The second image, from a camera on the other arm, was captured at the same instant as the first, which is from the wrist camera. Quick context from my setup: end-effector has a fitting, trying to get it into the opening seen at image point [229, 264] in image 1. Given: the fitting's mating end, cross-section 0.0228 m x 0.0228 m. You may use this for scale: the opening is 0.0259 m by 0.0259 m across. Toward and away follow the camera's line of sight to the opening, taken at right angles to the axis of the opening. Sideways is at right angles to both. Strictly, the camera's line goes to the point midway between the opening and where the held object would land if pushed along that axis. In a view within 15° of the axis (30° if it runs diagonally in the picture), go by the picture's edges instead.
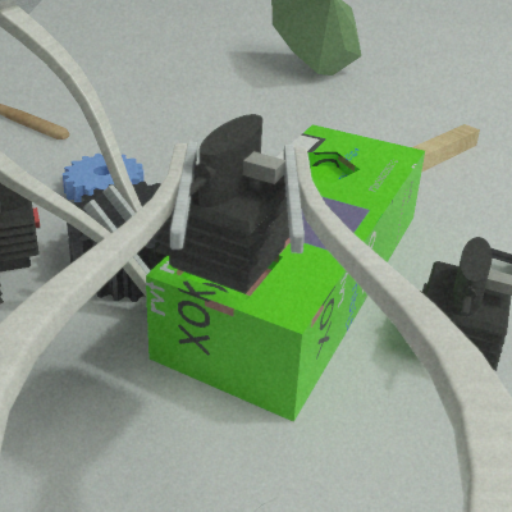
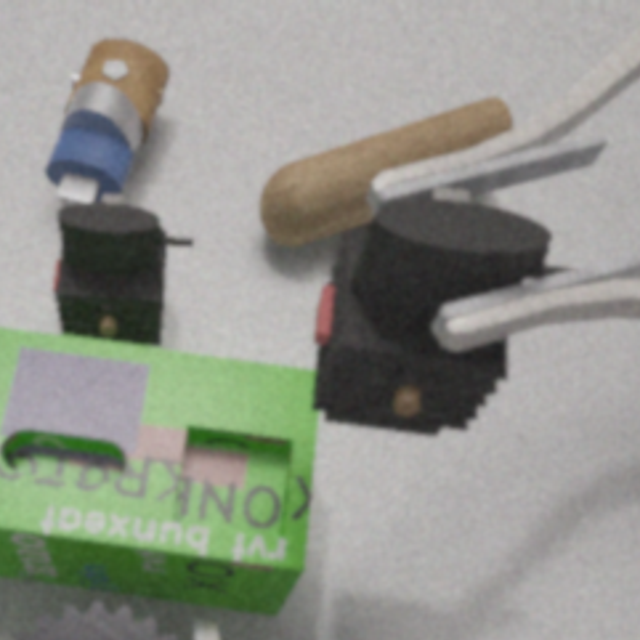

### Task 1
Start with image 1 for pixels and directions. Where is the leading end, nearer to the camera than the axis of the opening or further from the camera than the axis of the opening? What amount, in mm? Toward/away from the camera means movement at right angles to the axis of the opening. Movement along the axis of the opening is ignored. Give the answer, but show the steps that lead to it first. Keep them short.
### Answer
Image 1: leading end at [228, 259], opening at [229, 264]
Image 2: leading end at [381, 384], opening at [234, 479]
Let g be the gap along the axis, d the offset away from image 1's camera, and s the offset to the right in image 1
s ≈ -0.5 mm
In image 1 it looks 1.5 mm out along the axis: 0.81 g + 0.59 d = 1.5
In image 2 it looks 24.7 mm across the axis (right is positive): -0.84 d - 0.55 s = 24.7
Solving: g = 23.0 mm, d = -29.1 mm
=> 29.1 mm nearer
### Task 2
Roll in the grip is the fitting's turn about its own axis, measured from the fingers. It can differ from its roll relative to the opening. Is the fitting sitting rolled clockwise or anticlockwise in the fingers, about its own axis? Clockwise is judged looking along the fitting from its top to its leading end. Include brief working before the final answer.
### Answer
Across its leading end, its midline runs from [193, 247] to [264, 271]
Square in the fingers, that would run from [188, 257] to [268, 261]
So it's rolled about 27° clockwise
=> Clockwise
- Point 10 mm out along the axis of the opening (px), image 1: [230, 238]
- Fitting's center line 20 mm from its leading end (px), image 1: [230, 194]
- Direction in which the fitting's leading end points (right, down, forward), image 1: [-0.03, 0.88, 0.47]
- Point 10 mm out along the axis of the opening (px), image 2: [239, 456]
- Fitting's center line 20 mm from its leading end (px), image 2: [419, 311]
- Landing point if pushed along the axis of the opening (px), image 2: [349, 445]
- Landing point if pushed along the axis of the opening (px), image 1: [226, 325]
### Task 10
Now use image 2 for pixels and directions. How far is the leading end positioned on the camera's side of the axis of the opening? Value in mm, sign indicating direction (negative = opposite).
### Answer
-18.9
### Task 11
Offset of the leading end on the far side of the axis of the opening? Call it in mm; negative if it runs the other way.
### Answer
+18.9
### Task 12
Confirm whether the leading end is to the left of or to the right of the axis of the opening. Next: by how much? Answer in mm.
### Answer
22.3 mm right
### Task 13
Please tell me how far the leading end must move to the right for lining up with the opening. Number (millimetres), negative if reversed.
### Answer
-22.3
